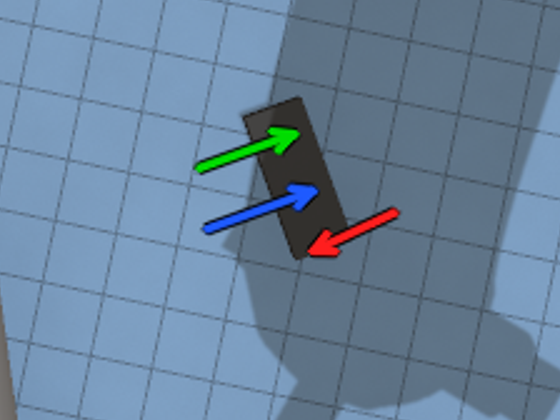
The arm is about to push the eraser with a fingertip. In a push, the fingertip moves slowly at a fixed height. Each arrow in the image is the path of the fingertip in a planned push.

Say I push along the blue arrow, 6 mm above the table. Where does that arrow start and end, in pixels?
From [207, 229] to [313, 190]

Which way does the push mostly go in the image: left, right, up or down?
right

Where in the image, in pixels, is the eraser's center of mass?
[296, 177]

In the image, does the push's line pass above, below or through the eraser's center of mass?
Below it

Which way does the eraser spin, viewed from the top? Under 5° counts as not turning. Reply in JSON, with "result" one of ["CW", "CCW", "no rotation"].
{"result": "CCW"}
